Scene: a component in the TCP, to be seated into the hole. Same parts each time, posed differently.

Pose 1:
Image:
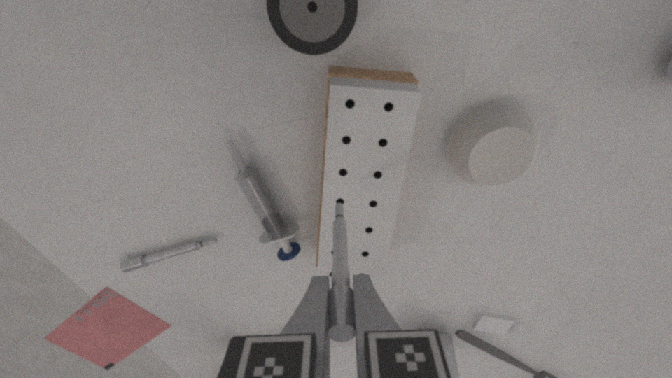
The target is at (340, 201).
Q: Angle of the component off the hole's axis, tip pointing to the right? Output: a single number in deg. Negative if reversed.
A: -0.2

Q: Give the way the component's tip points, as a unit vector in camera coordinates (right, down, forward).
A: [-0.01, -0.53, 0.85]

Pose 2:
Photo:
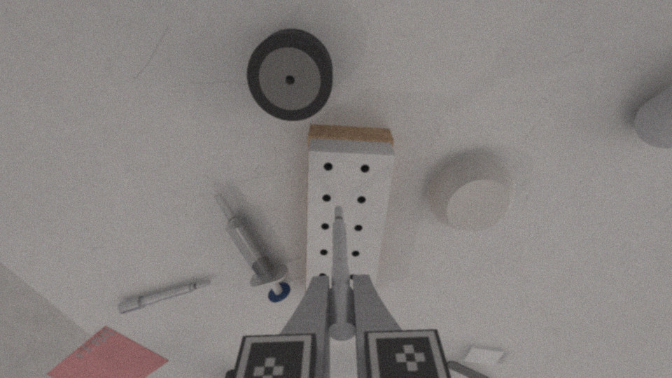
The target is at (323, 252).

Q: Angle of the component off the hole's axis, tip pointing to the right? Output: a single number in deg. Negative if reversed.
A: -0.5

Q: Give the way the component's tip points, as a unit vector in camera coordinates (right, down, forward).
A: [-0.02, -0.50, 0.86]

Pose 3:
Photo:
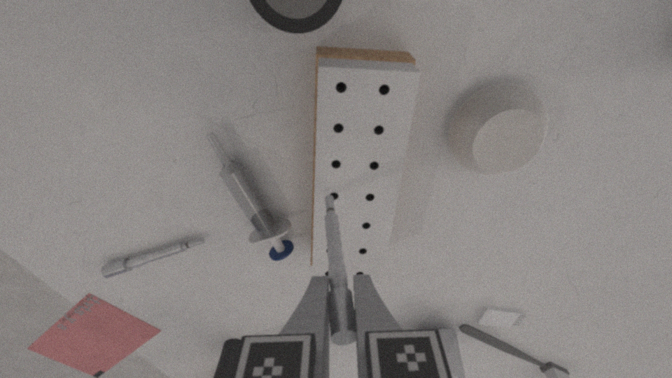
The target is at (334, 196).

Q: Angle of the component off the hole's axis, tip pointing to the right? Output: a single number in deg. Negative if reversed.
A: -3.1

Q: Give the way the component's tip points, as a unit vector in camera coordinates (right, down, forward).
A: [-0.09, -0.61, 0.78]

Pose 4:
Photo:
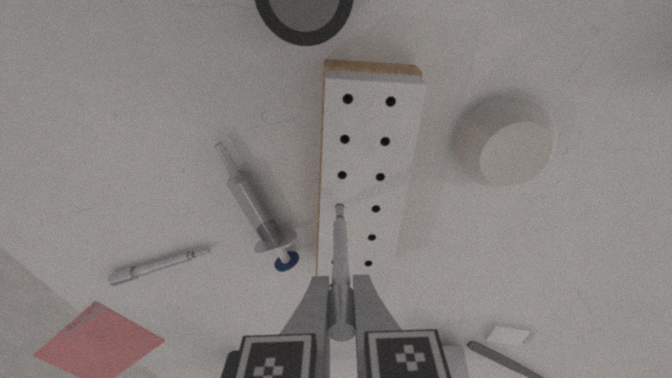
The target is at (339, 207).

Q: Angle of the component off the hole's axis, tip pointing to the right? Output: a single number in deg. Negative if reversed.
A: 0.0

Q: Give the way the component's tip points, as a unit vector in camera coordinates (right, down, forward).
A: [-0.01, -0.52, 0.86]

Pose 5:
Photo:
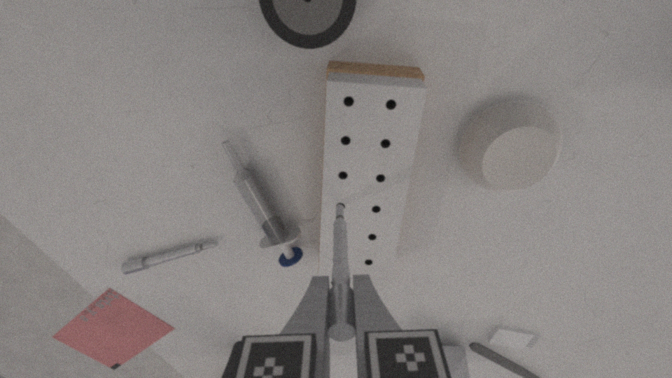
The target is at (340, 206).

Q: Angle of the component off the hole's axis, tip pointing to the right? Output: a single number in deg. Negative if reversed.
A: -3.0

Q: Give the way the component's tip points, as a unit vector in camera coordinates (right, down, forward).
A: [-0.01, -0.52, 0.86]

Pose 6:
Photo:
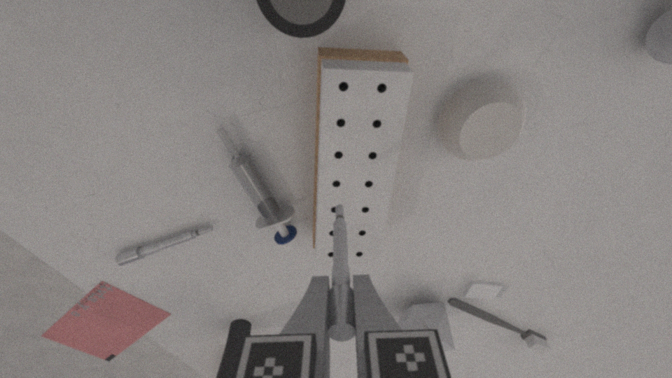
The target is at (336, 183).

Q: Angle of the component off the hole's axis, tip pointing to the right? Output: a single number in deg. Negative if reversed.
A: 3.7

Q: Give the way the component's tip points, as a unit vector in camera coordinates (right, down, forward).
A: [-0.01, -0.52, 0.86]

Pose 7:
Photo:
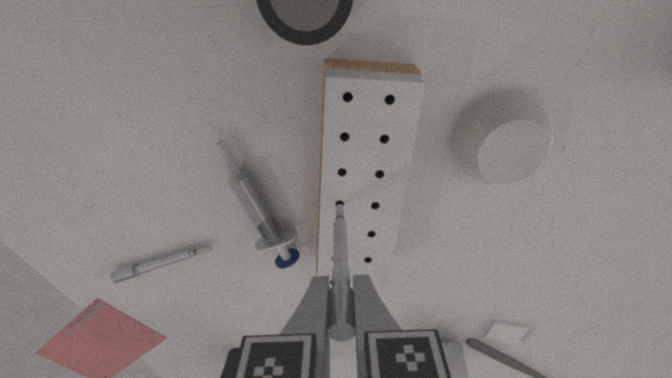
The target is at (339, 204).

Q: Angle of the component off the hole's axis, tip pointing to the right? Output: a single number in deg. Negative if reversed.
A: 0.0

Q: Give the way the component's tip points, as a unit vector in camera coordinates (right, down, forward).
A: [-0.01, -0.52, 0.86]

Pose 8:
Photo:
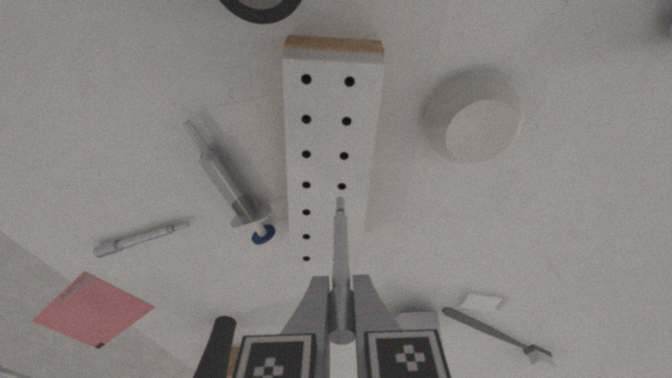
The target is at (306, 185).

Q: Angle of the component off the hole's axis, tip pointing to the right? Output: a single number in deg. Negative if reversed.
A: 0.0

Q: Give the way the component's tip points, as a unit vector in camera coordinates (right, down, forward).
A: [-0.01, -0.60, 0.80]
